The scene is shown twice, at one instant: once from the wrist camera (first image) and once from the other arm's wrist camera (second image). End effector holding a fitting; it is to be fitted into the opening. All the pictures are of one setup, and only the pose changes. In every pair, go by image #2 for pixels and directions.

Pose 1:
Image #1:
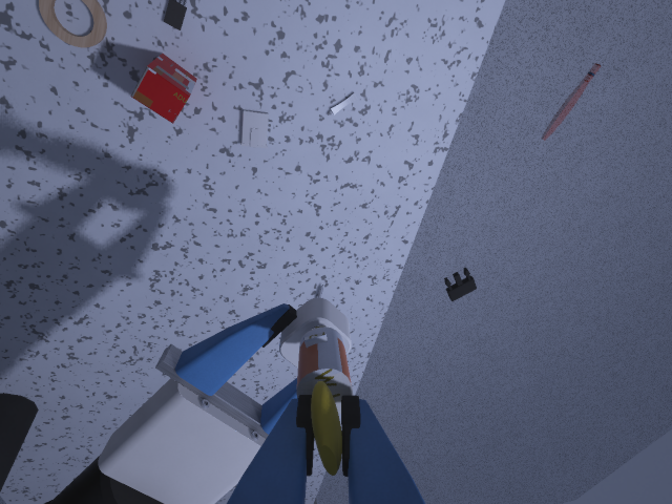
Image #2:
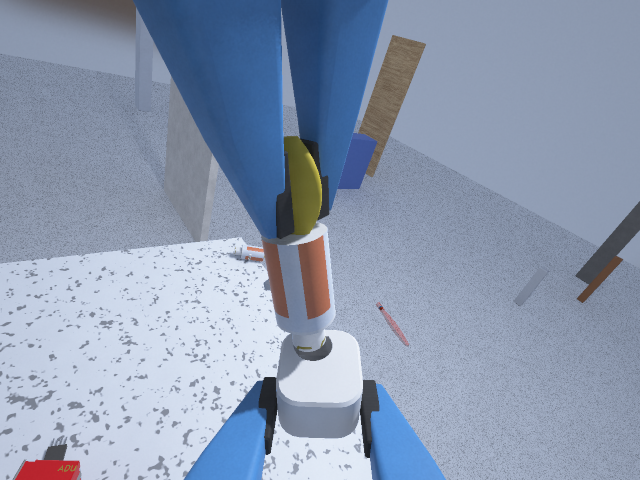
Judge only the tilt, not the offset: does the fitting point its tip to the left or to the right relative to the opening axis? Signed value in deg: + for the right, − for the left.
6
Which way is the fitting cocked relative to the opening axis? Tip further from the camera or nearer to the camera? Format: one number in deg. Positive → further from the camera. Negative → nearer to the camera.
-9
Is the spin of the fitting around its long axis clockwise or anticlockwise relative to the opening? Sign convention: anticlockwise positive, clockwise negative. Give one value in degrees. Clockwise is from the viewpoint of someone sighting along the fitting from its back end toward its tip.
-28
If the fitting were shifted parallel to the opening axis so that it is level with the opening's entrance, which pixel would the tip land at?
x=309, y=343

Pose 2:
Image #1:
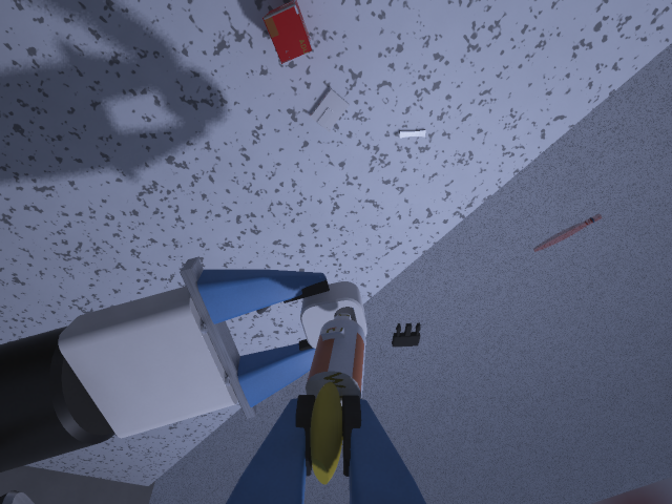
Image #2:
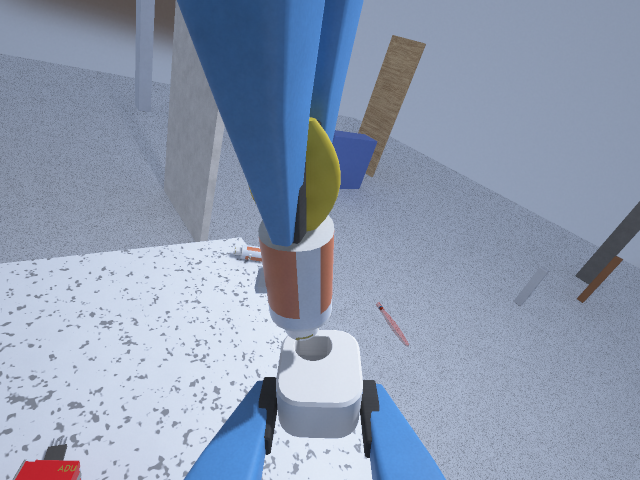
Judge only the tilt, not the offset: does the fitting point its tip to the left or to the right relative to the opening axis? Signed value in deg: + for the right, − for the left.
1
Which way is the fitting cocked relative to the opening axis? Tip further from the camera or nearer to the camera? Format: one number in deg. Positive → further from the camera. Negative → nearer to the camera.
7
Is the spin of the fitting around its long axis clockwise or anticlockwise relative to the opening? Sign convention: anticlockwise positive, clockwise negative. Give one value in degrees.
1
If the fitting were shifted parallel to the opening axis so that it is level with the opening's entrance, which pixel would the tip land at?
x=302, y=345

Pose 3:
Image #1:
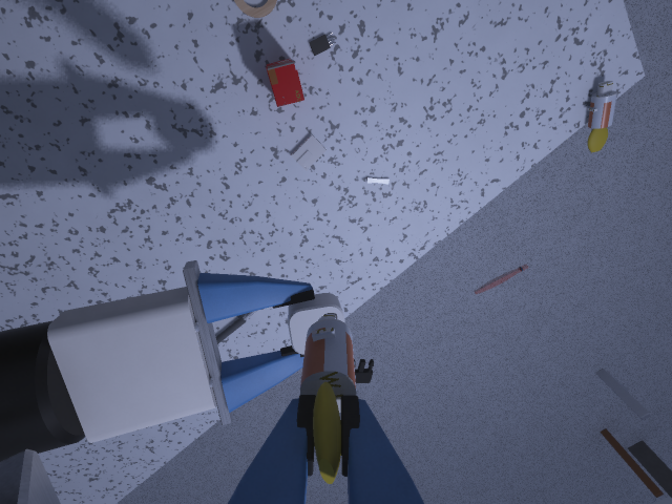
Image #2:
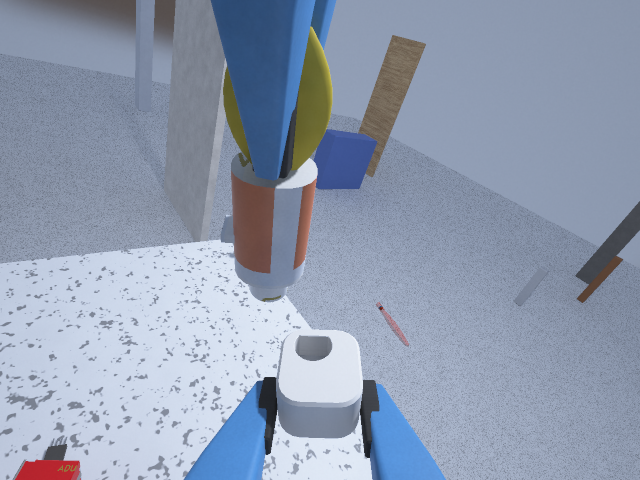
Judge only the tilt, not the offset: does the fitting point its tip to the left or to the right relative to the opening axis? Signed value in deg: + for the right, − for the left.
-6
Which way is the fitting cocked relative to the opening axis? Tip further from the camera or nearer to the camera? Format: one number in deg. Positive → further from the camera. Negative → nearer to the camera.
9
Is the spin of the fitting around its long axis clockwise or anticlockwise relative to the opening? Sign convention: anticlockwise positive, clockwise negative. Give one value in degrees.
5
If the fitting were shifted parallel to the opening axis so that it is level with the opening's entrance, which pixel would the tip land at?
x=273, y=347

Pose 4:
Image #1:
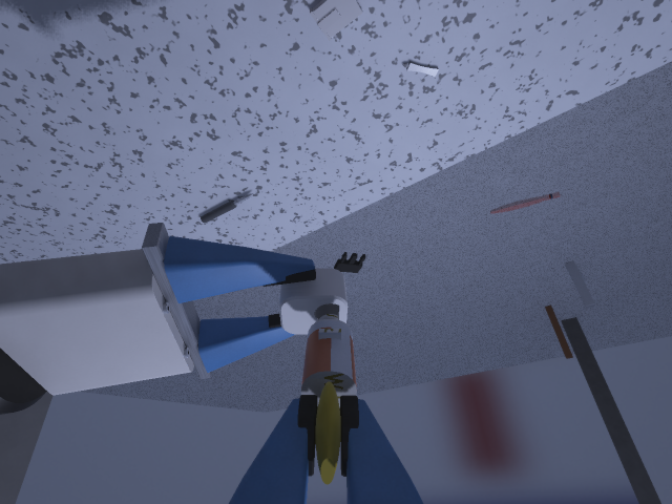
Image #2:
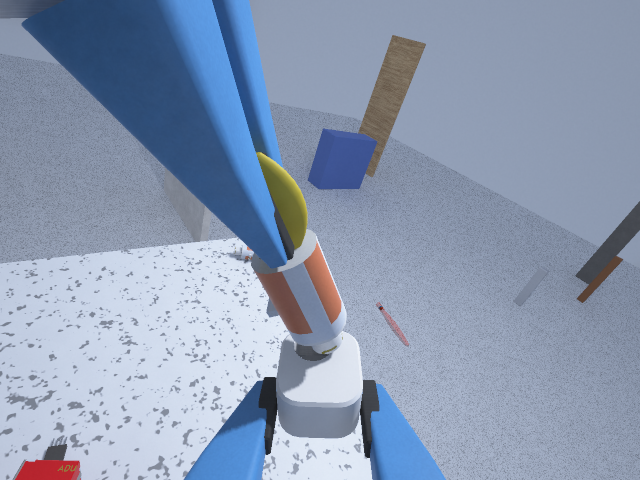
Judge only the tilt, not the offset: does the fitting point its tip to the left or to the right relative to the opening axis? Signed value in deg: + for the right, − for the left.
19
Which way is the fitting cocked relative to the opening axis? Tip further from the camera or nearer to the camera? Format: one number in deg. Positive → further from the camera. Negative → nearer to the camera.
4
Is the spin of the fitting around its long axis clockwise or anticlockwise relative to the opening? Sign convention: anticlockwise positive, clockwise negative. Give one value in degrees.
0
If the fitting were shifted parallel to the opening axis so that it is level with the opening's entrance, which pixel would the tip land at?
x=327, y=344
